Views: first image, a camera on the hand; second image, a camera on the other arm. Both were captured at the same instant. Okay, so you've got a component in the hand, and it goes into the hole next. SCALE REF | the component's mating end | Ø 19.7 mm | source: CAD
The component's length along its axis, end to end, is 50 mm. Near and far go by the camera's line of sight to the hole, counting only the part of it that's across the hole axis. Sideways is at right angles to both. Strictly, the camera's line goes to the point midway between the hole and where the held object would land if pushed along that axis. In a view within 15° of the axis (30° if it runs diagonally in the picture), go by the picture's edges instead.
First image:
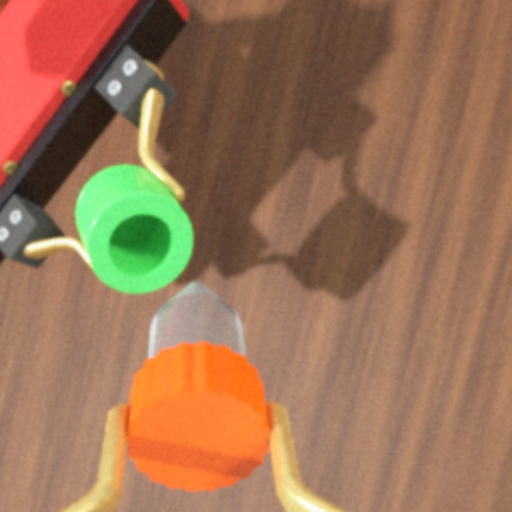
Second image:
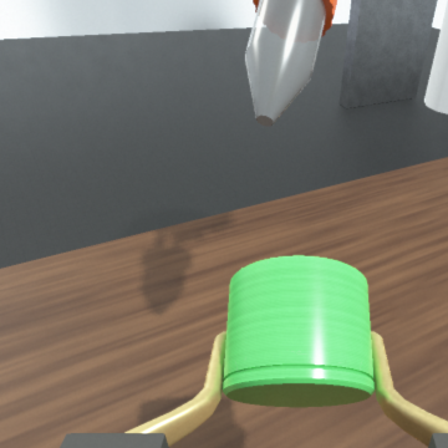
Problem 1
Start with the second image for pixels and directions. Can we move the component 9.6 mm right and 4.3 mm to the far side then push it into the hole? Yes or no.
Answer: No. Swing the component's back end 11.4 degrees left and 11.5 degrees to the far side, pivoting on its tip. Then make that move, and push it straight in.
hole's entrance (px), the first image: (141, 246)
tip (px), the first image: (196, 291)
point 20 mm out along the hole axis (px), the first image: (156, 275)
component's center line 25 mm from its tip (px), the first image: (197, 354)
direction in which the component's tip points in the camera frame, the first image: [-0.02, -0.63, 0.78]
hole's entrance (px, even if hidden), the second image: (298, 287)
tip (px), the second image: (264, 121)
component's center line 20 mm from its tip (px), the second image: (280, 59)
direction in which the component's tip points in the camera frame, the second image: [-0.21, 0.96, -0.19]
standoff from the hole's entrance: 48.4 mm
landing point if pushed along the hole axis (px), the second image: (258, 278)
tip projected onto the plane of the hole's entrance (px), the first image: (150, 213)
